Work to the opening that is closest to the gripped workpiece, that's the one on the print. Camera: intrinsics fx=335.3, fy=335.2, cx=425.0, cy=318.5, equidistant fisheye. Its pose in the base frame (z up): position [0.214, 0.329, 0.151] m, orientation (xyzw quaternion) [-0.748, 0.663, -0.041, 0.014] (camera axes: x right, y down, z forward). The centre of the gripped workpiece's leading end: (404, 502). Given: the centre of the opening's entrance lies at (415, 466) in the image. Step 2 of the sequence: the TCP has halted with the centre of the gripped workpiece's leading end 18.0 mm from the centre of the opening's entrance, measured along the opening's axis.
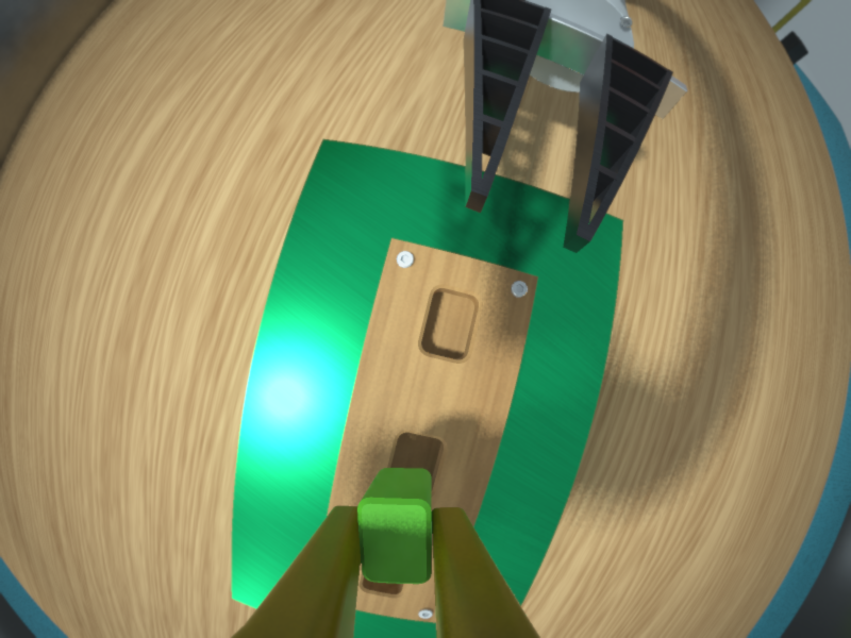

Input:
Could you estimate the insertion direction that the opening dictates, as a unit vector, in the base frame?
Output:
[0.00, 0.00, -1.00]
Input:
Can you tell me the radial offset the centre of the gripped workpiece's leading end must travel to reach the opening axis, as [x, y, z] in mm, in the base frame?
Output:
[3.3, -2.5, 0.0]
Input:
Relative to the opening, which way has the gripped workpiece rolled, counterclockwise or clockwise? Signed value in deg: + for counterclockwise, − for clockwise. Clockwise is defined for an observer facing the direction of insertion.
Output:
14
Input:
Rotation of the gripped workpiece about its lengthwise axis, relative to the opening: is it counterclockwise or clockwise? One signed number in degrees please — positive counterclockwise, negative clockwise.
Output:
14
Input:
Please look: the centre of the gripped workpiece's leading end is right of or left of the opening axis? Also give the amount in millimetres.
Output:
left, 2.8 mm
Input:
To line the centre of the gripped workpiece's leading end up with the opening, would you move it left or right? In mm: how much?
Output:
right, 2.8 mm
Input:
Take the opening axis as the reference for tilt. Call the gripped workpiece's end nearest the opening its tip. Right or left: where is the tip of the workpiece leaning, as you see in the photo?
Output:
right
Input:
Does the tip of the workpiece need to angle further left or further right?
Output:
Further left
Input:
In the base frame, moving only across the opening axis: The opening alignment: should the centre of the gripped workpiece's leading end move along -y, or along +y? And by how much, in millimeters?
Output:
-y, 2.5 mm
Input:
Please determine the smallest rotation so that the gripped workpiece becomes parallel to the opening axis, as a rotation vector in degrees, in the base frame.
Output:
[4, -6, 0]
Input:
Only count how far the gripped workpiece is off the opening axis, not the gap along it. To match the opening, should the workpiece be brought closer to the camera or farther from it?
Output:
Closer
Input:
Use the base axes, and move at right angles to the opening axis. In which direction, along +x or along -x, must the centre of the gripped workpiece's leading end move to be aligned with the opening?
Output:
+x
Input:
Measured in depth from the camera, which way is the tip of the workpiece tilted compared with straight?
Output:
Away from the camera
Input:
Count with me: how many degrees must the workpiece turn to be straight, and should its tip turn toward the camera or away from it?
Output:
7 degrees, toward the camera.
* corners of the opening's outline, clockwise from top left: (399, 431), (446, 441), (430, 498), (385, 489)
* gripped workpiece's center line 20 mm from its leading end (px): (396, 536)
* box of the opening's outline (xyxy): [385, 431, 446, 498]
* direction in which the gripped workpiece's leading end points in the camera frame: [0.02, 0.19, 0.98]
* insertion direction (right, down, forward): [-0.04, 0.08, 1.00]
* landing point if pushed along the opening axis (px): (405, 475)
